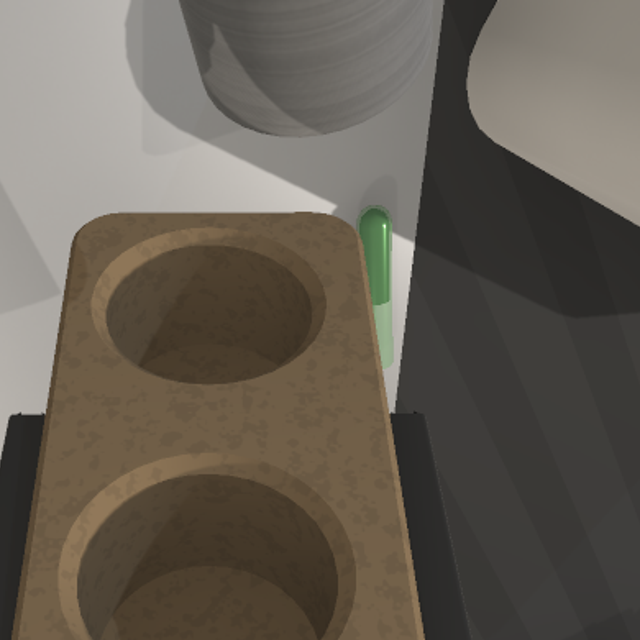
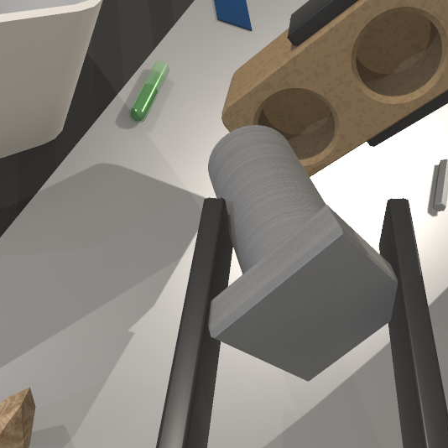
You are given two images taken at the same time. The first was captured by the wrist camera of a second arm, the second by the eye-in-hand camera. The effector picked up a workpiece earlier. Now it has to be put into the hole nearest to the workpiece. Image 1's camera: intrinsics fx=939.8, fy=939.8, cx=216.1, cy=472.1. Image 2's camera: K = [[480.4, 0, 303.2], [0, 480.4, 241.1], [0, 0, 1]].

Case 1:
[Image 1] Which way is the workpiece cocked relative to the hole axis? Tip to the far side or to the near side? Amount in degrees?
16 deg to the far side
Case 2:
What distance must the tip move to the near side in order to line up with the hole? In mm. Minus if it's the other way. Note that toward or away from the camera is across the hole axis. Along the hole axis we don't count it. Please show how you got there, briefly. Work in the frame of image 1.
Image 1: tip at (315, 57), hole at (208, 299)
Image 2: tip at (249, 161), hole at (296, 129)
Let g be the gap along the axis, d the offset away from image 1's camera, and s the offset to the right in image 1
s ≈ 13.8 mm
In image 1 it looks 31.2 mm out along the axis: 0.76 g + 0.65 d - 0.04 s = 31.2
In image 2 it looks -16.0 mm across the axis (right is positive): -0.8 d - 0.6 s = -16.0
Solving: g = 33.5 mm, d = 9.6 mm
Answer: 9.6
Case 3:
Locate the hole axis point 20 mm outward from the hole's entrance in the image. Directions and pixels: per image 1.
(207, 187)
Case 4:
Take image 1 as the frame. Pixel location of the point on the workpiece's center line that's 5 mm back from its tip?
(310, 26)
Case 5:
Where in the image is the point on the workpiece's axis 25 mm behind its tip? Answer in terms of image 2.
(269, 202)
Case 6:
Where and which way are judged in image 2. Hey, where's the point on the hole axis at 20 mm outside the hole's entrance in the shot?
(295, 155)
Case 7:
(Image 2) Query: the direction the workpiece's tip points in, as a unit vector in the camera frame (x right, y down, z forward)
[-0.32, -0.64, 0.70]
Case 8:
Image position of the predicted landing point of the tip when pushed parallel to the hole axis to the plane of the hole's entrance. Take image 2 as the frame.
(257, 116)
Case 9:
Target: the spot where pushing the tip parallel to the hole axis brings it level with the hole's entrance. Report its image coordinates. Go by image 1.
(298, 262)
